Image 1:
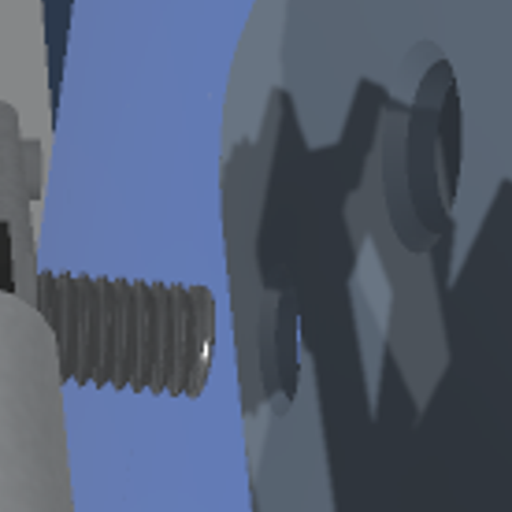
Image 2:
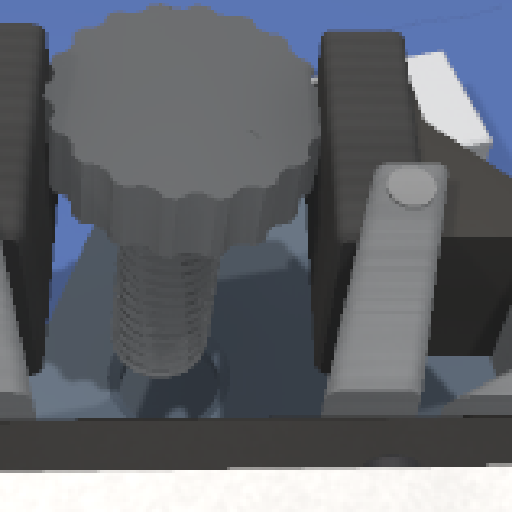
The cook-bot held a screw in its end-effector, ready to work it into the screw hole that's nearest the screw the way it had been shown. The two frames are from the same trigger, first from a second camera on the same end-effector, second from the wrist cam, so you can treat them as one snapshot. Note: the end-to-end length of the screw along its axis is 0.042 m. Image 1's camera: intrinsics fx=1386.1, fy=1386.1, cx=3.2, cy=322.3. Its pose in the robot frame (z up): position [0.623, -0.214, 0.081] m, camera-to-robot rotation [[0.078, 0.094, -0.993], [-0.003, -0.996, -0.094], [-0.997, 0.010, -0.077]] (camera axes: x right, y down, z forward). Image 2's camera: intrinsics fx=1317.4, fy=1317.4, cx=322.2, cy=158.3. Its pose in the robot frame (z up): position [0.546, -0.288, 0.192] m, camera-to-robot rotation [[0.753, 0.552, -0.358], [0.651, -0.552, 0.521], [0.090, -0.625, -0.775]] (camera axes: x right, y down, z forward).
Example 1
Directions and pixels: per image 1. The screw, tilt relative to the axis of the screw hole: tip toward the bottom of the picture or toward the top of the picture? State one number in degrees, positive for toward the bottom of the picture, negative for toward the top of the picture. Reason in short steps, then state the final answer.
Tip at x=202, y=342
10 mm back along its center line: x=105, y=332
If it were straight, that would be at x=104, y=343
The difference has a component of 11.7 px toward the top of the picture
At about 9.88 px/mm, that's 11.7 / 9.88 = 1.2 mm
Its back end leans asin(1.2 / 10) = 7° that way, so its tip points toward the bottom of the picture
So: 7
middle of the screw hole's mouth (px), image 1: x=278, y=339
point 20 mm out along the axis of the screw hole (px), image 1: x=82, y=342
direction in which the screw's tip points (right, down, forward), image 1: [0.99, 0.11, 0.08]
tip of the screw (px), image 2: x=159, y=340
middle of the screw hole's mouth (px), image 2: x=169, y=375
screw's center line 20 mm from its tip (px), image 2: x=171, y=235
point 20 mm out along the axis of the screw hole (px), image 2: x=169, y=290
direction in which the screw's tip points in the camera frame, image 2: [-0.16, 0.69, 0.70]
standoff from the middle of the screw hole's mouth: 7.5 mm
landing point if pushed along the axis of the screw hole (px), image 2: x=159, y=370
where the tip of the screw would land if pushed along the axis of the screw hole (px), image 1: x=274, y=341
